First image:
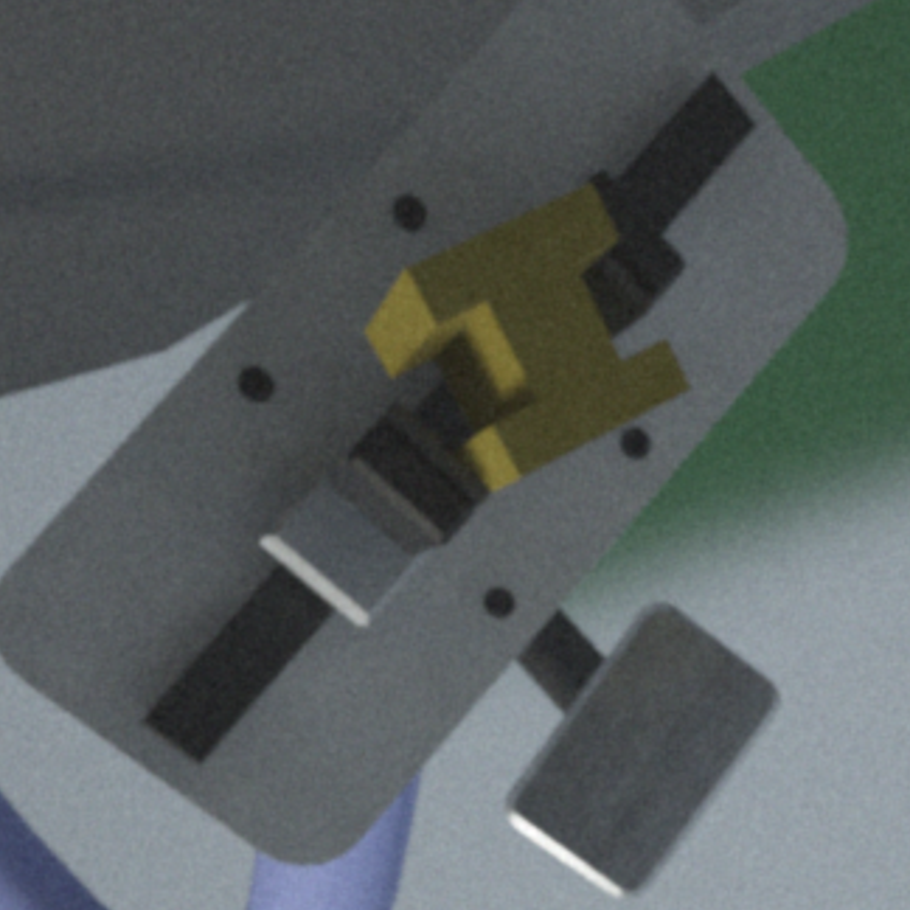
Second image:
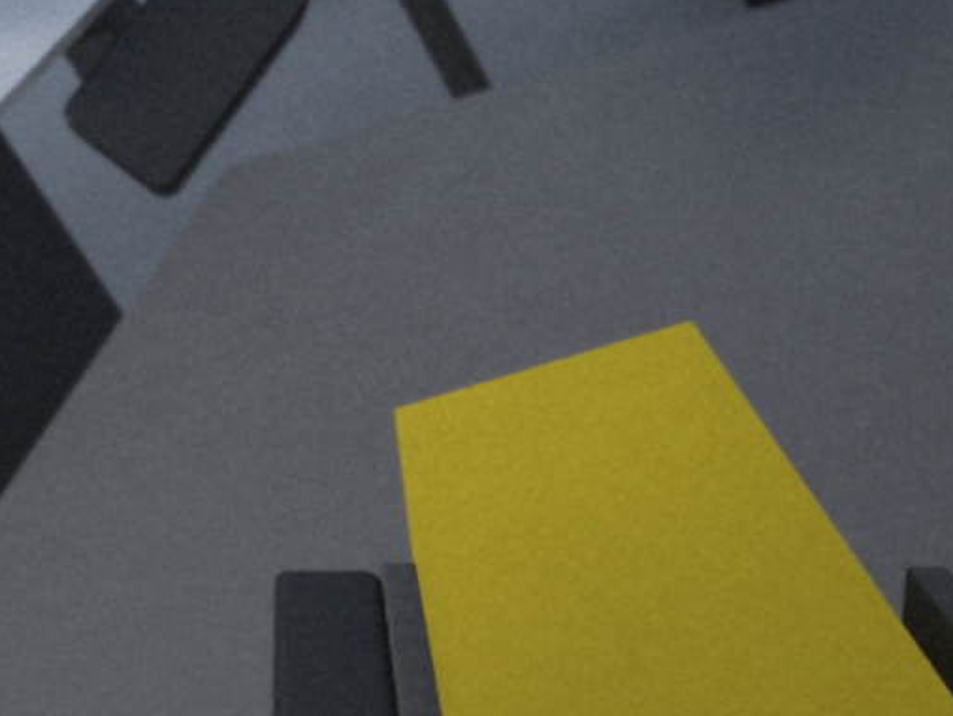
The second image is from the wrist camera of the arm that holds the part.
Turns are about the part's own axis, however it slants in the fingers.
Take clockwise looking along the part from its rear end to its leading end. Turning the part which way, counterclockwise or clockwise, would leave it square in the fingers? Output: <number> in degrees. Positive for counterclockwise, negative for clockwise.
-20
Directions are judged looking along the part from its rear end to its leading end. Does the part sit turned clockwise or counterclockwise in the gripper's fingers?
counterclockwise
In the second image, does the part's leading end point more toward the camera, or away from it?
away
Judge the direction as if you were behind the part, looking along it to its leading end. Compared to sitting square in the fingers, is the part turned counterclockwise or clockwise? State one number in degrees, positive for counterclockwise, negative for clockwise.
20
